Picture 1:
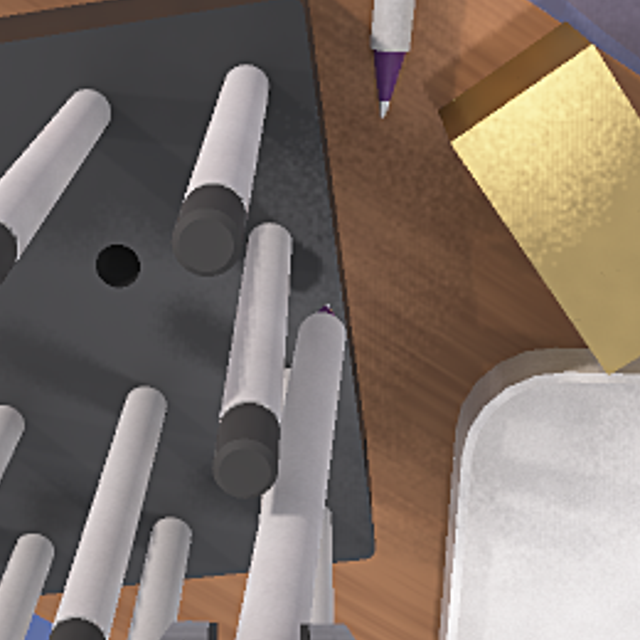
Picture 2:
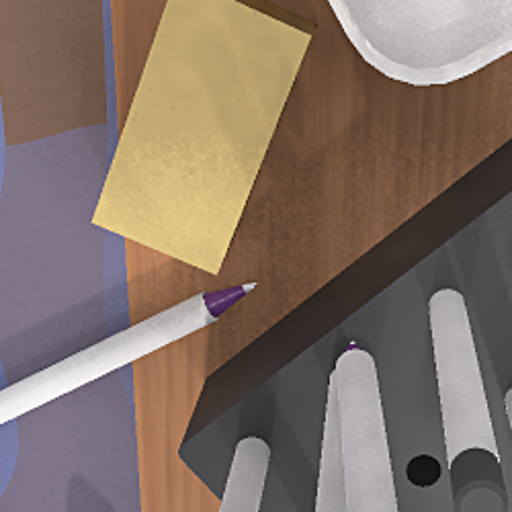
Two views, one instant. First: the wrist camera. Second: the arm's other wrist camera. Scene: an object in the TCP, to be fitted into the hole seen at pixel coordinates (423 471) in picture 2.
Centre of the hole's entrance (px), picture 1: [118, 266]
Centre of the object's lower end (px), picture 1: [326, 305]
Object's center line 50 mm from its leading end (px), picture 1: [309, 411]
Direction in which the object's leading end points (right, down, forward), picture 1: [0.12, -0.43, 0.89]
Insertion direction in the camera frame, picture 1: [0.06, -0.40, 0.91]
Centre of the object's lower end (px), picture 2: [352, 343]
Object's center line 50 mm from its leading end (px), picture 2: [363, 432]
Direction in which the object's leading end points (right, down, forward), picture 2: [-0.06, -0.45, 0.89]
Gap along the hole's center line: 11.8 mm
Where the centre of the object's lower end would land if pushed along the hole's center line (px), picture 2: [353, 327]
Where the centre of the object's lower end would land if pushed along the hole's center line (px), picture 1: [326, 287]

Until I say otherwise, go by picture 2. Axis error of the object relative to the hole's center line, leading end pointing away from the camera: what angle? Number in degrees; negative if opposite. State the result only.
-2

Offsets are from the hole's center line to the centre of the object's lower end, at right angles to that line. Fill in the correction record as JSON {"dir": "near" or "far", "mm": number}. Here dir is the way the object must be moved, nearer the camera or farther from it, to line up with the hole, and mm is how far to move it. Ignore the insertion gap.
{"dir": "far", "mm": 40.4}

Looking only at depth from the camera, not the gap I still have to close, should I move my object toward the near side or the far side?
Toward the far side.

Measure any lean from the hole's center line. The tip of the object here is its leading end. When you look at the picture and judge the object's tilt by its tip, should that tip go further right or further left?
The tip should go further right.

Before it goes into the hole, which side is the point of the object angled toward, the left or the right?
It's angled toward the left.
